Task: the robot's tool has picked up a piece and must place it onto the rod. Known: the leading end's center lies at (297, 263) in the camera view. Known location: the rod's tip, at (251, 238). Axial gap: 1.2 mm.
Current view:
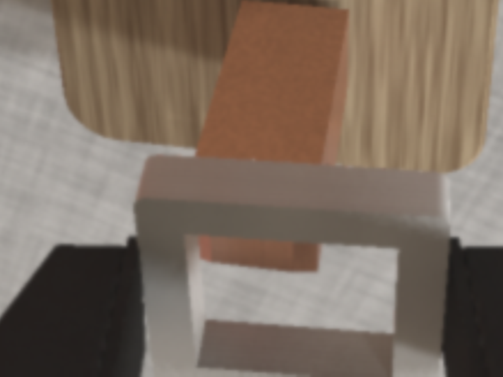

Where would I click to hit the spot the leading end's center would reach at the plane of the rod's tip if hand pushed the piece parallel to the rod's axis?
(299, 252)

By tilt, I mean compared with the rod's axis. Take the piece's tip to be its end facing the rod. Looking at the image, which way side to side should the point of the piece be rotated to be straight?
Right

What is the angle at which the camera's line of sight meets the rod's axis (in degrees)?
50°

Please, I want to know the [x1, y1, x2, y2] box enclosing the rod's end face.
[208, 203, 293, 272]

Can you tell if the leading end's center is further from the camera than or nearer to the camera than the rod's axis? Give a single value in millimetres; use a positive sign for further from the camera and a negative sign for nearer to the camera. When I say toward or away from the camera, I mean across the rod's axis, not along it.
0.4

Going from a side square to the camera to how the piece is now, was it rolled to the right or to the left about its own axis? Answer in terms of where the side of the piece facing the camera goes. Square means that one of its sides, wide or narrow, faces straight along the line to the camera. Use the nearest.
left

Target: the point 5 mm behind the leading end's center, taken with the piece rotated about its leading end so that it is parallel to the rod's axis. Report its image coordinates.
(288, 309)

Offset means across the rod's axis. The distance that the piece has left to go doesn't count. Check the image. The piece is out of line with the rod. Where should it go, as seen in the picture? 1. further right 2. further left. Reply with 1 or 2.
2

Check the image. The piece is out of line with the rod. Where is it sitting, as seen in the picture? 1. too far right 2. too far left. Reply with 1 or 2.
1

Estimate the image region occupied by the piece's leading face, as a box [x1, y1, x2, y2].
[144, 150, 449, 364]
